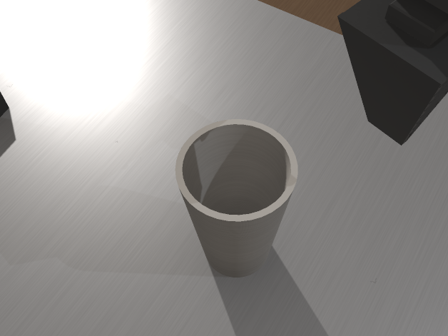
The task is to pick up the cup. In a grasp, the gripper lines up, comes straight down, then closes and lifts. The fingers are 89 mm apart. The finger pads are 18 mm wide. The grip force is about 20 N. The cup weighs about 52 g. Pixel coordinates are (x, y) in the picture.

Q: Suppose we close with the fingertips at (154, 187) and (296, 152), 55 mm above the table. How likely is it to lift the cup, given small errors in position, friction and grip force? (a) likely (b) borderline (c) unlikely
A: b
